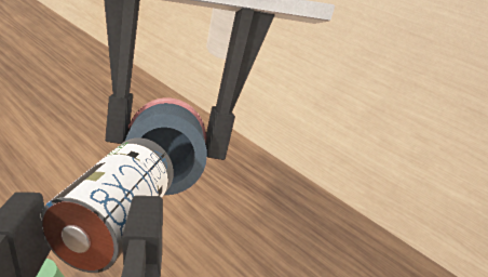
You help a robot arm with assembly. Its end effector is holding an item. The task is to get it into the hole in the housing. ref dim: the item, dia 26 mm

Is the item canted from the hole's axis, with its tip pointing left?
no
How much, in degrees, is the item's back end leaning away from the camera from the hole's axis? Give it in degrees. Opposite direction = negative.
6
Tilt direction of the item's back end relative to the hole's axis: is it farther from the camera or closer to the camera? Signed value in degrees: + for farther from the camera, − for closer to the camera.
6
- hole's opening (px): (164, 157)
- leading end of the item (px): (143, 168)
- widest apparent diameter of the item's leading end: 64 px
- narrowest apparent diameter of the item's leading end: 54 px
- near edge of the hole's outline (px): (170, 127)
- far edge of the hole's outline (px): (158, 184)
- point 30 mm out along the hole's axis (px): (160, 186)
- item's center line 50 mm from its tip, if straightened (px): (125, 236)
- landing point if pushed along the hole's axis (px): (146, 156)
